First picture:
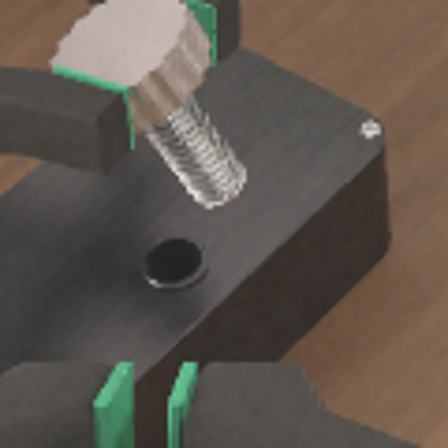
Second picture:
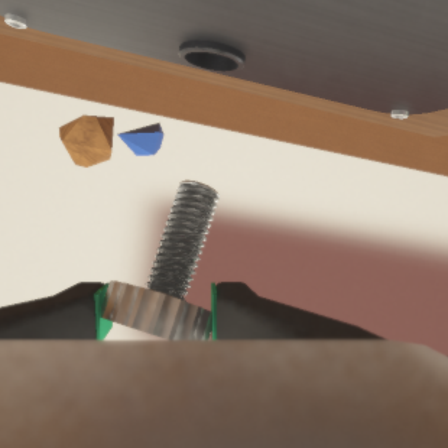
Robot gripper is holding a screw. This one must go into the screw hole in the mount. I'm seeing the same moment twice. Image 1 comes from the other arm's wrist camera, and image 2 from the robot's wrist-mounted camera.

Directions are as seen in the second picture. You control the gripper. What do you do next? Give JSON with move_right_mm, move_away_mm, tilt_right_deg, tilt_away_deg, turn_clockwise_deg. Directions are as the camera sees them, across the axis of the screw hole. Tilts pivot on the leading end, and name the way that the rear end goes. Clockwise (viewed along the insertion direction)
{"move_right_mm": -2.0, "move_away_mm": -15.0, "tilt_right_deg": 9, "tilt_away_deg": 18, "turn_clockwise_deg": 0}

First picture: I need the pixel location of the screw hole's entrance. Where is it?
[174, 260]

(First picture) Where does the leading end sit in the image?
[221, 185]

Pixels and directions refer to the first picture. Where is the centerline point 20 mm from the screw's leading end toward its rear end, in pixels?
[172, 119]

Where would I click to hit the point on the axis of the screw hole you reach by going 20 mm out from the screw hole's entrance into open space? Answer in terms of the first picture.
[159, 197]

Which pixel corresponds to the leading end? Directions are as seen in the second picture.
[199, 189]

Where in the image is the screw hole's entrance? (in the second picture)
[211, 61]

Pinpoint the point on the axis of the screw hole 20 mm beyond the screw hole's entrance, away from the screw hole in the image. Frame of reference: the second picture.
[197, 152]

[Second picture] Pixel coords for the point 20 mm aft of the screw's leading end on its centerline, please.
[176, 258]

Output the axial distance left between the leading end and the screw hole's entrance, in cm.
2.8

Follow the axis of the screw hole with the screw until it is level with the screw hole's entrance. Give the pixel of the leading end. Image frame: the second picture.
[216, 81]

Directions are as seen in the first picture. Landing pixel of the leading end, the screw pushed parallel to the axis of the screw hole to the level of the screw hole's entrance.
[238, 275]

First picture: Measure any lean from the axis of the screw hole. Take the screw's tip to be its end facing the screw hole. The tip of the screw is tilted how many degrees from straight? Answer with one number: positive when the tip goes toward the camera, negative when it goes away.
+5°

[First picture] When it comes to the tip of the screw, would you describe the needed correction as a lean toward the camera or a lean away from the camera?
Away
